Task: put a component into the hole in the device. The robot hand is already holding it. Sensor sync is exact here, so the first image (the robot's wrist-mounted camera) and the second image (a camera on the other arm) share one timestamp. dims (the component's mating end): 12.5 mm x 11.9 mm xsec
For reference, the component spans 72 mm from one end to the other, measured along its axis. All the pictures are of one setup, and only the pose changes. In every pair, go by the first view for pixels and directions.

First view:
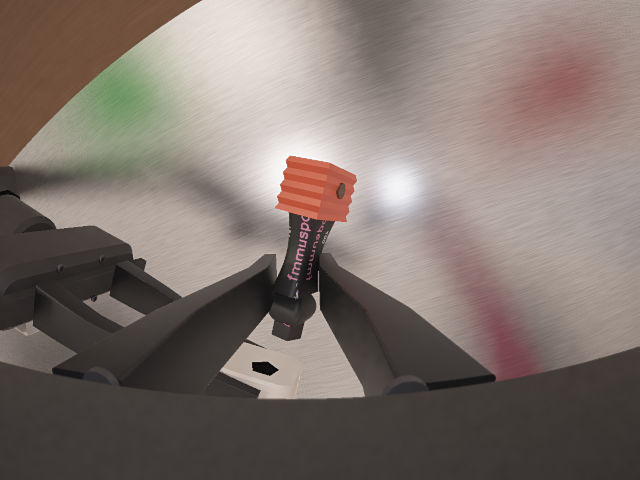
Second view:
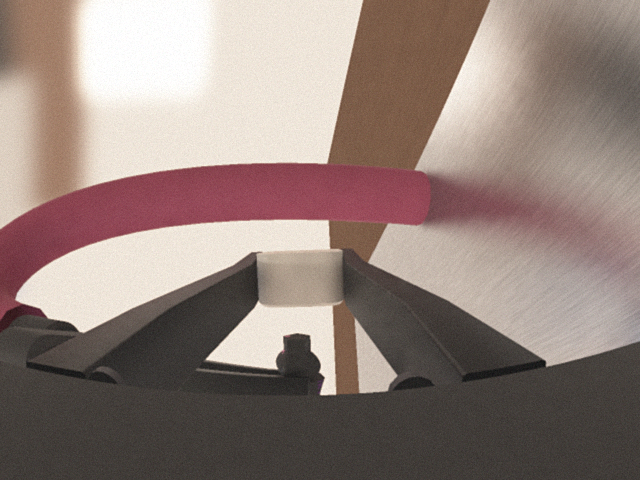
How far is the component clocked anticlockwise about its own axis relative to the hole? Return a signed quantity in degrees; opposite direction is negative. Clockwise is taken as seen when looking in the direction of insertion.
-18.8
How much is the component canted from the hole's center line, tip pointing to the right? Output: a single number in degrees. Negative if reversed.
0.0
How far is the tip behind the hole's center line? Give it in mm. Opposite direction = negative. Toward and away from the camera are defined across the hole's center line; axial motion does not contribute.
-1
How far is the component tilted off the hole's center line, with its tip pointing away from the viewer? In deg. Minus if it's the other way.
0.0
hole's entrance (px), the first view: [264, 368]
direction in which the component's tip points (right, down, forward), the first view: [-0.23, 0.97, 0.12]
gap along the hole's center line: 18 mm

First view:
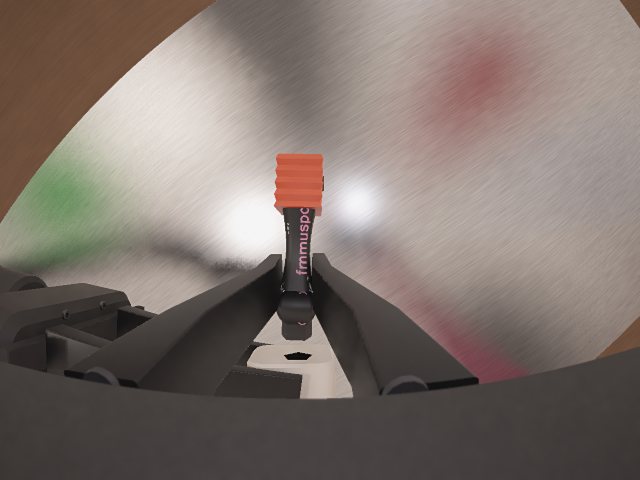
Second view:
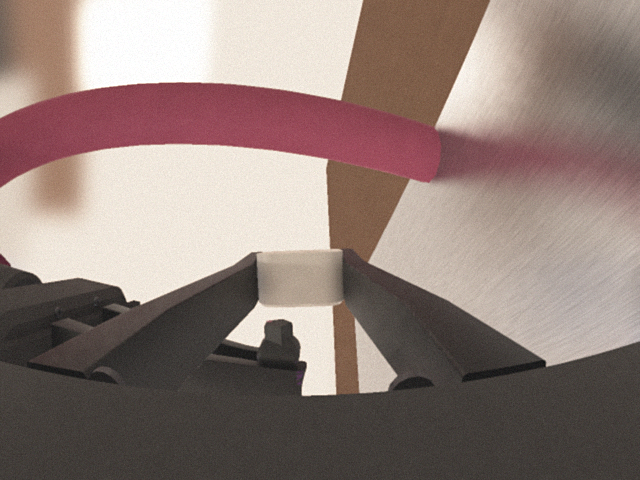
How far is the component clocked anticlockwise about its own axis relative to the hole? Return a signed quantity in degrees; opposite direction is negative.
-0.6
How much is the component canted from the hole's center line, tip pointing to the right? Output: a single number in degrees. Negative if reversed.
-3.0
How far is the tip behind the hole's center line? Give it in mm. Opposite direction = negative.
-7
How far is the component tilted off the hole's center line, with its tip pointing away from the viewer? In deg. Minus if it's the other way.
-0.3
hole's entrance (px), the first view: [297, 356]
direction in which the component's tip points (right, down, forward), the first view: [-0.03, 1.00, -0.04]
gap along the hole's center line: 10 mm

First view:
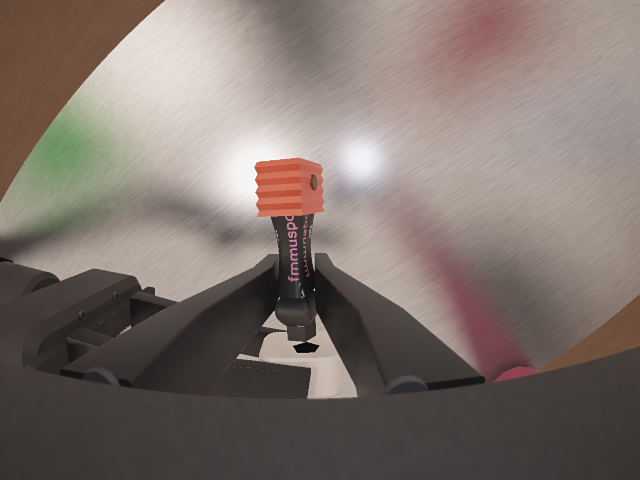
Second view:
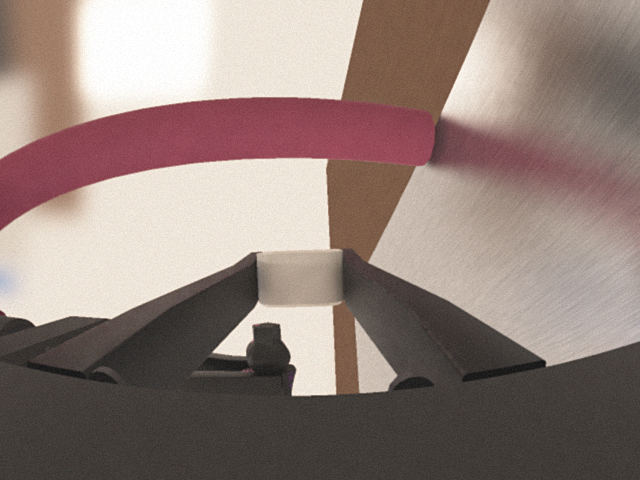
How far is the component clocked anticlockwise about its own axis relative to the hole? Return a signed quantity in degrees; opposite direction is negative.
-15.8
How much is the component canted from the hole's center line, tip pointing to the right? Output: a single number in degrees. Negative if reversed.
+1.4
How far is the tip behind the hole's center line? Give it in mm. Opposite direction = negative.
-12
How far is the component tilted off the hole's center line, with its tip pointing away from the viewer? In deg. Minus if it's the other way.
-1.5
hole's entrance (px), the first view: [306, 347]
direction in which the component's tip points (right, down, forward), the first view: [0.05, 0.99, 0.11]
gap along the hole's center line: 11 mm

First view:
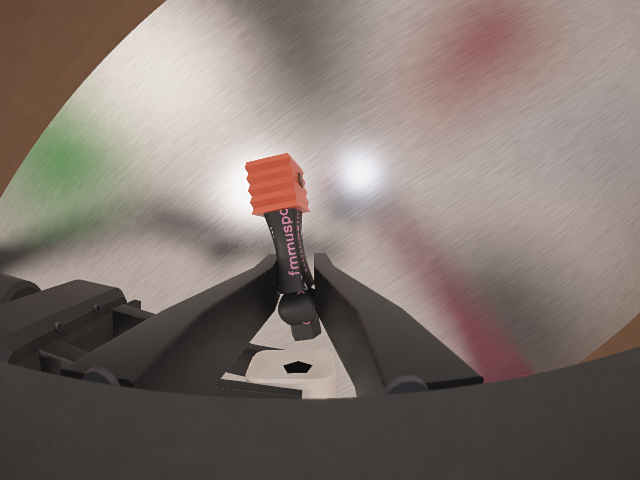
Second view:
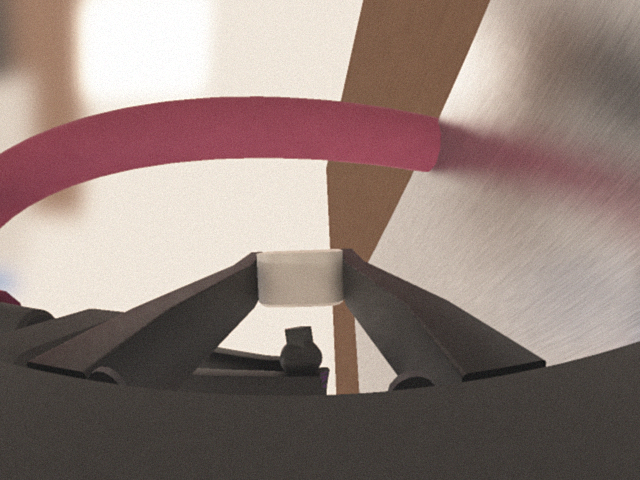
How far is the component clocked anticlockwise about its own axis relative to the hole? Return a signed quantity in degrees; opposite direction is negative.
-6.9
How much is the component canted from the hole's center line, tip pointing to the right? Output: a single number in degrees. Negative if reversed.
+8.5
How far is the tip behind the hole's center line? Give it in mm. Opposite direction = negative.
0
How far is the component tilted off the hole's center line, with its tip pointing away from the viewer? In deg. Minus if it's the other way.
-6.7
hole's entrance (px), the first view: [297, 367]
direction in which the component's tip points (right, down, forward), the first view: [0.18, 0.98, -0.02]
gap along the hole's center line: 14 mm

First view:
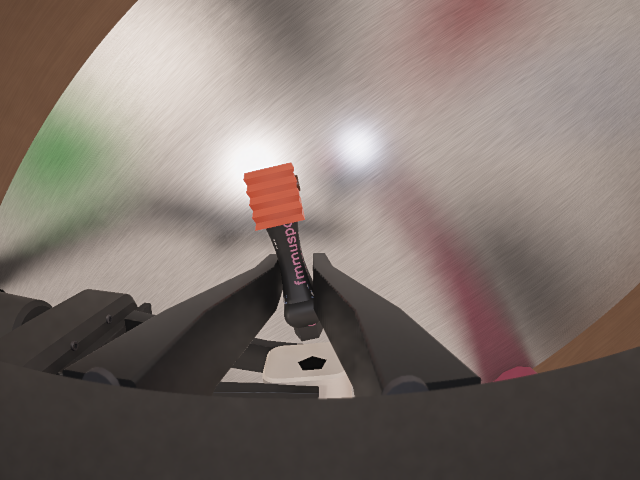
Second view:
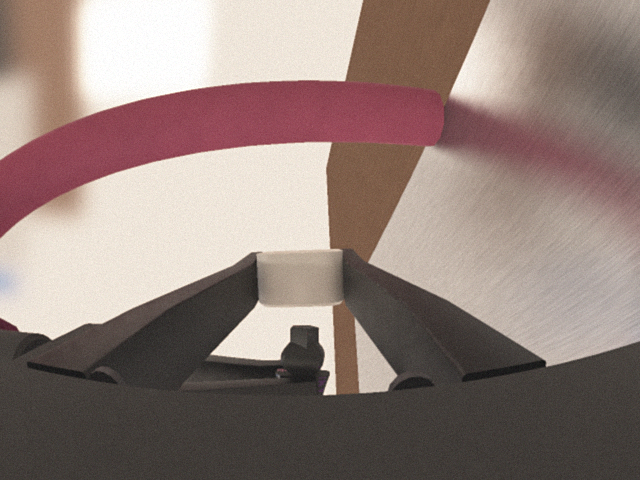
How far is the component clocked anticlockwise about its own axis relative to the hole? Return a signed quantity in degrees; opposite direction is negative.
+2.8
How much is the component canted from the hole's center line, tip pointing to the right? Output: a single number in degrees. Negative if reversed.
+6.5
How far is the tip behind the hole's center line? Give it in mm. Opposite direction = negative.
+4
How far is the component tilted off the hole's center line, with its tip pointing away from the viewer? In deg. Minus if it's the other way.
+2.9
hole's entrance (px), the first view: [312, 363]
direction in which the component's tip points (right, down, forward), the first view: [0.20, 0.95, 0.23]
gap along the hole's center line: 12 mm

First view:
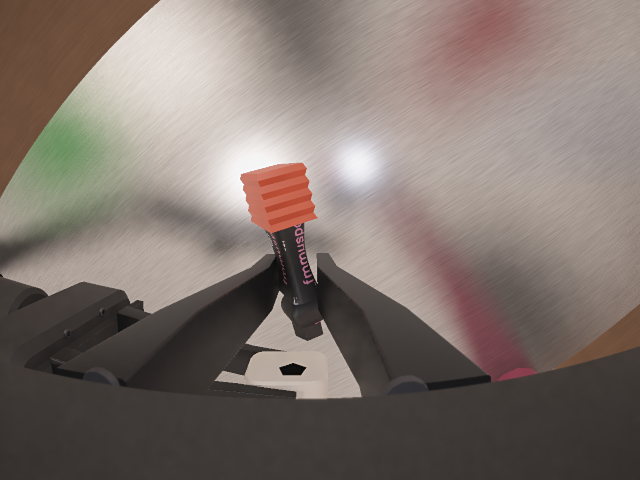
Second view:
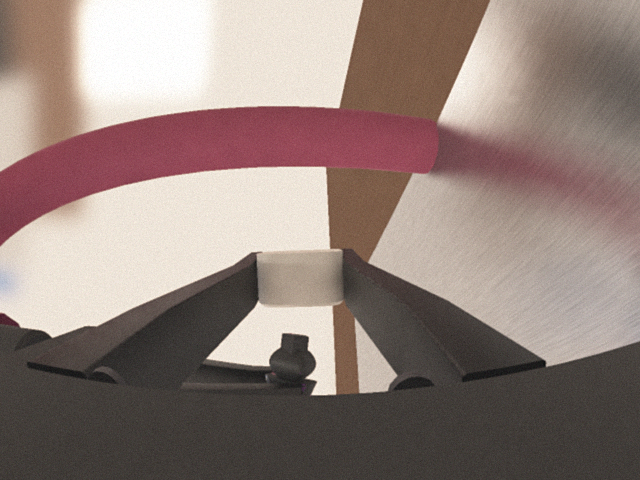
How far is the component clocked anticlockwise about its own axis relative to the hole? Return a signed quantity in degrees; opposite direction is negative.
+22.6
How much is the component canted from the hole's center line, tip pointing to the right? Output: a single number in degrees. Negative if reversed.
+11.6
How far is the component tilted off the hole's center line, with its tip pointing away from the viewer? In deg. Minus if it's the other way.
+8.1
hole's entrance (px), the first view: [292, 369]
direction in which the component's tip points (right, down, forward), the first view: [0.21, 0.94, 0.28]
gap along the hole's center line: 18 mm
